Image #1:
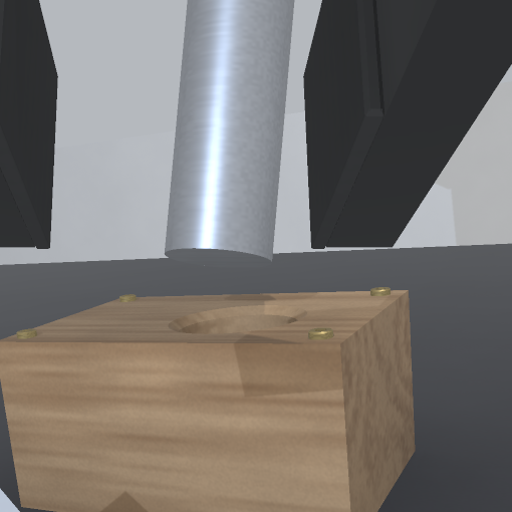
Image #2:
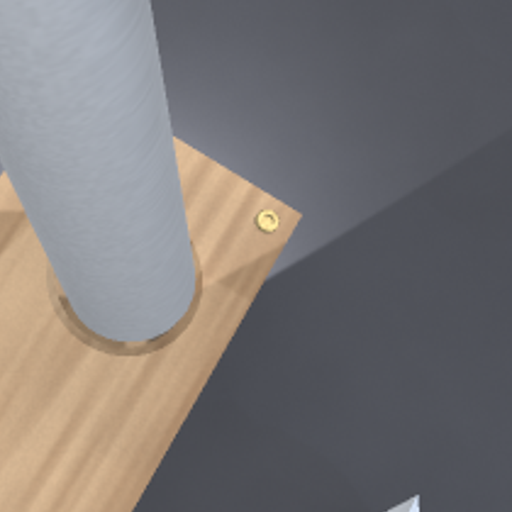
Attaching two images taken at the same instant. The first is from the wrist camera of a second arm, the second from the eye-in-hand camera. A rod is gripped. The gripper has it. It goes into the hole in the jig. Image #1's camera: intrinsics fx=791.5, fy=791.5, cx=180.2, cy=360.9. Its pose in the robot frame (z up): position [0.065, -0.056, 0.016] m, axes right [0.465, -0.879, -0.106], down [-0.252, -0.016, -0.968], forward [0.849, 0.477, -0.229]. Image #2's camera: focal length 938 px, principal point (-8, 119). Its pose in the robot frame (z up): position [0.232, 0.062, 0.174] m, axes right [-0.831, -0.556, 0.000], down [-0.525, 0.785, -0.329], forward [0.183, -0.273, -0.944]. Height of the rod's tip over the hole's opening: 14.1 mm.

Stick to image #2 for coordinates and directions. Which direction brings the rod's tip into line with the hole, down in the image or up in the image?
Up

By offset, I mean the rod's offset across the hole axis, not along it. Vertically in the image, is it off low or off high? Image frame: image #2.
Low

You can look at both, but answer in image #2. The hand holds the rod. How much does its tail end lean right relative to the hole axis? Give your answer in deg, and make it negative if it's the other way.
-13.9

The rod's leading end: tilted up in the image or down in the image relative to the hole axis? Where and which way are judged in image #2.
Down

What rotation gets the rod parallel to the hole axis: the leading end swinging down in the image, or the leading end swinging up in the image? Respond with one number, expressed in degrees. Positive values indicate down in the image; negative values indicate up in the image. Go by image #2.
-12.5
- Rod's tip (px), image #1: (218, 258)
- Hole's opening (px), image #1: (237, 318)
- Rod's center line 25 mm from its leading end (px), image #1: (227, 150)
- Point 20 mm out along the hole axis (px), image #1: (229, 231)
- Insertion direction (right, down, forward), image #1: [0.11, 0.97, 0.23]
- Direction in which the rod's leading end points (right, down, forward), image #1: [-0.09, 1.00, -0.03]
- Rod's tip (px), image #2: (129, 278)
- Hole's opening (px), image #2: (124, 276)
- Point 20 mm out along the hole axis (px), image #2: (138, 257)
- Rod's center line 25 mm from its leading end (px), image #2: (111, 222)
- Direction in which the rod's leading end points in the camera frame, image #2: [0.24, 0.52, 0.82]
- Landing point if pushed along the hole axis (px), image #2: (120, 290)
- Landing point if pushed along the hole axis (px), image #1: (223, 319)

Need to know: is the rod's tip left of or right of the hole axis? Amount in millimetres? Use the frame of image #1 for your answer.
3.1 mm left

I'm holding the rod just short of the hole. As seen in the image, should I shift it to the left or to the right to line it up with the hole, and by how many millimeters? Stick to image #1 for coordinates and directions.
To the right, 3.1 mm

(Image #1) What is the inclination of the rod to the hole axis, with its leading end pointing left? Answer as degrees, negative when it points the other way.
10.3

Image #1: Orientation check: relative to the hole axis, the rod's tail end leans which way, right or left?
Right
